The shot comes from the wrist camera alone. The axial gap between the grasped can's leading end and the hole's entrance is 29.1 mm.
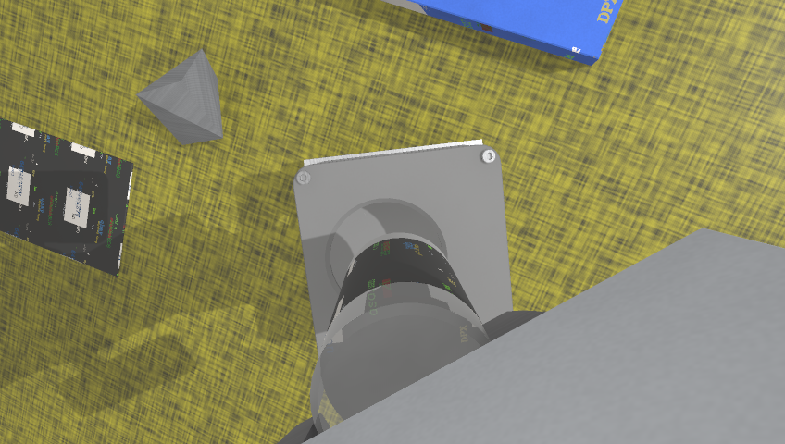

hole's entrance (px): [386, 259]
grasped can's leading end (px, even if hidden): [399, 284]
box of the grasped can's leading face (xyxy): [350, 236, 448, 331]
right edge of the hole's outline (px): [443, 258]
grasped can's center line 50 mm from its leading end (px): [403, 330]
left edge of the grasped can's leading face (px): [350, 284]
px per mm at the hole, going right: 2.2
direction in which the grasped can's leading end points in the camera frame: [-0.01, -0.15, 0.99]
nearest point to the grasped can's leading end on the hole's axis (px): [386, 275]
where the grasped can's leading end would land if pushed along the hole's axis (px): [397, 267]
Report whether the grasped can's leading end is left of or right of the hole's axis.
right
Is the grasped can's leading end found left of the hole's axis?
no
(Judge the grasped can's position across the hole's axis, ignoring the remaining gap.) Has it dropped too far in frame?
Yes
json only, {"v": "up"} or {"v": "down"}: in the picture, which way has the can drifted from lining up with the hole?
{"v": "down"}
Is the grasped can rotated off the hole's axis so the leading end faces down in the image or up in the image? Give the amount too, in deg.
0 degrees
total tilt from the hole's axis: 0 degrees
